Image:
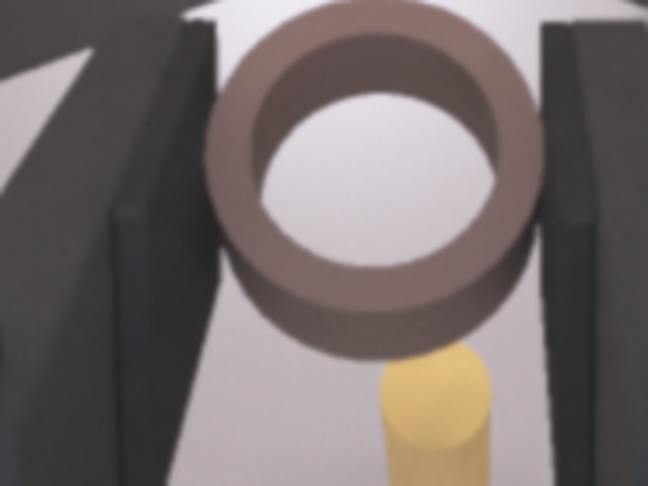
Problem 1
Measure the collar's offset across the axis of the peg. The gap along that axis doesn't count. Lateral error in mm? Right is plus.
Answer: -3.5 mm

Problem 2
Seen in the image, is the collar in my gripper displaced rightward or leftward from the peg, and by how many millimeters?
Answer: Leftward, 3.5 mm

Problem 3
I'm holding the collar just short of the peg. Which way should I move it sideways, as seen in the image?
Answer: Right.

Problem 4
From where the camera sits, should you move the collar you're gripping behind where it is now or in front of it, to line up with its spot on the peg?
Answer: In front

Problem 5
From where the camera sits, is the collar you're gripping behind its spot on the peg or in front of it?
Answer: Behind
